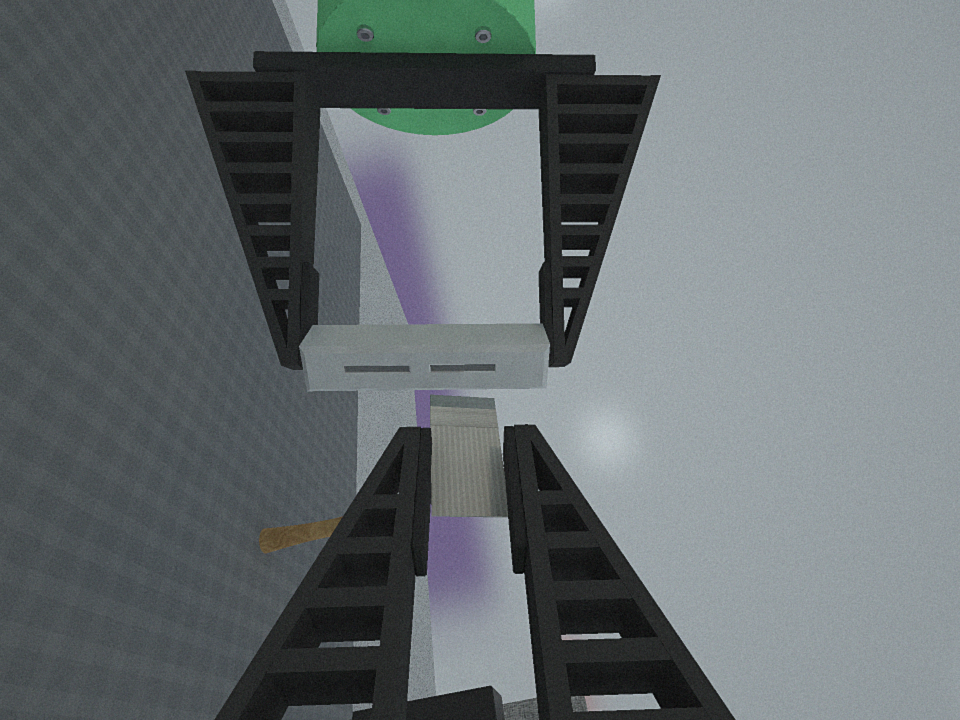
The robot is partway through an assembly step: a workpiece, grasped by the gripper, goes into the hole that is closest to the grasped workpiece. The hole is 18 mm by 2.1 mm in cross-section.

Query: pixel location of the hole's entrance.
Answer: (462, 368)
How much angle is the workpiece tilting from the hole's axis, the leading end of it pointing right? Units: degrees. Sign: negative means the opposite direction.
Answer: -3
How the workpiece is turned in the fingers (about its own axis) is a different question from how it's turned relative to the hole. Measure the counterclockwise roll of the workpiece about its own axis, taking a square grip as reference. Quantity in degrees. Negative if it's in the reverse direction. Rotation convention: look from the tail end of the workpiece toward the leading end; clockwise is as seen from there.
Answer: -9
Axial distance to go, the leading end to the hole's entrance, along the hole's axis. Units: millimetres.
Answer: 11.7 mm
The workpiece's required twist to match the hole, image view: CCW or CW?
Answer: CCW
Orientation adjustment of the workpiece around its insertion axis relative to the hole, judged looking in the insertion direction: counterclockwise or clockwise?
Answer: counterclockwise
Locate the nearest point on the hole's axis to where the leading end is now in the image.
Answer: (462, 390)
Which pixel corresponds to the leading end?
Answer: (462, 397)
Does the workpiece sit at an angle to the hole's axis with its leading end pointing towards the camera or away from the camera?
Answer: Towards
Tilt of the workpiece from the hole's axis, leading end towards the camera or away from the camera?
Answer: Towards
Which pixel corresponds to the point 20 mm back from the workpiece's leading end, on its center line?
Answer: (467, 461)
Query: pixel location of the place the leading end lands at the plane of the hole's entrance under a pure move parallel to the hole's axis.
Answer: (462, 375)
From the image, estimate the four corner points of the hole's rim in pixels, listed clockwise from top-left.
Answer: (430, 365), (495, 364), (494, 371), (430, 372)
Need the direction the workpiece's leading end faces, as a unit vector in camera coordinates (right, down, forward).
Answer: [-0.08, -0.68, 0.73]
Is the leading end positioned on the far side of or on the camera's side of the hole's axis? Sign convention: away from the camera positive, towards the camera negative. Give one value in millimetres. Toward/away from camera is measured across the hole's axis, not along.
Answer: 2.2
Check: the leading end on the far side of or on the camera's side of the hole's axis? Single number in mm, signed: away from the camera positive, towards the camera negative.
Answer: 2.2
